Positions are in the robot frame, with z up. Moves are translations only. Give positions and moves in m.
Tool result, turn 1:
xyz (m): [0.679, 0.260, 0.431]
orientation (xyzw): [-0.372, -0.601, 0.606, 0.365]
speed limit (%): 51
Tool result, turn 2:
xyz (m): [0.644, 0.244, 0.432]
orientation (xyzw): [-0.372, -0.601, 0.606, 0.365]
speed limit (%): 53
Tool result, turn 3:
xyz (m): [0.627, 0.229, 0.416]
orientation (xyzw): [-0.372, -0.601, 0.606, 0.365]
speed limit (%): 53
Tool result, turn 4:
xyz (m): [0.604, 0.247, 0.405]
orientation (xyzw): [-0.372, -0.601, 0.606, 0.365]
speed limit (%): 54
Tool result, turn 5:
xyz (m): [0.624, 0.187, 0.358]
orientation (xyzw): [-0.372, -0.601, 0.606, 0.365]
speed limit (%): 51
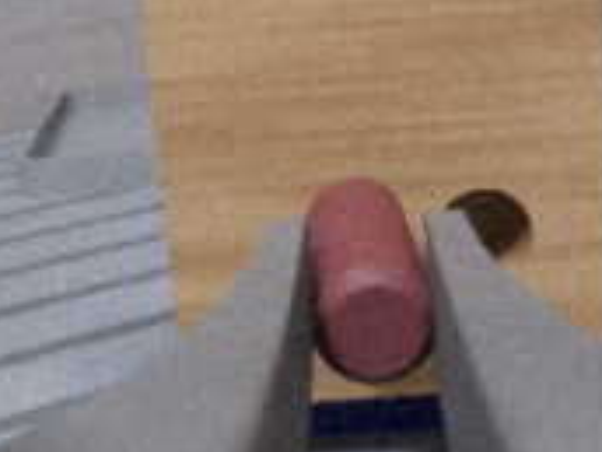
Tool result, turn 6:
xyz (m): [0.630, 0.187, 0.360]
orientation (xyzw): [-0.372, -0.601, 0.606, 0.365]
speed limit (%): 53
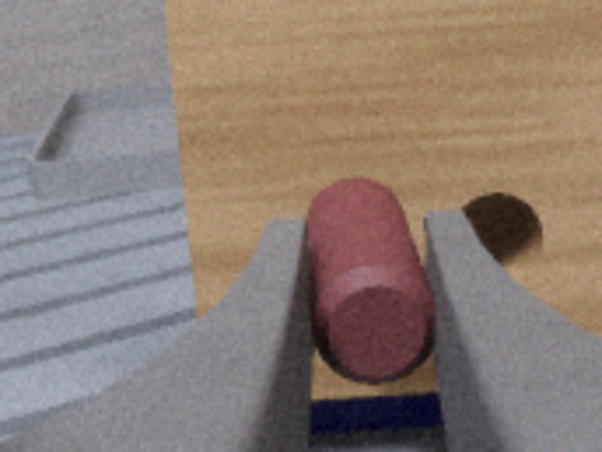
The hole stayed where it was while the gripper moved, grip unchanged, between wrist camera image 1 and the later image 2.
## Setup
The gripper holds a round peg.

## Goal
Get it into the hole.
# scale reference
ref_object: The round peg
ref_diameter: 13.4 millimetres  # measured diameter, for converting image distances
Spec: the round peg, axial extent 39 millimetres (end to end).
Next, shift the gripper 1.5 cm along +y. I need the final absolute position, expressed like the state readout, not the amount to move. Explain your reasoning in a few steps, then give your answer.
Now at [0.630, 0.187, 0.360]
Move by [0.000, 0.015, 0.000]
x: 0.630 + 0.000 = 0.630
y: 0.187 + 0.015 = 0.202
z: 0.360 + 0.000 = 0.360
Answer: [0.630, 0.202, 0.360]
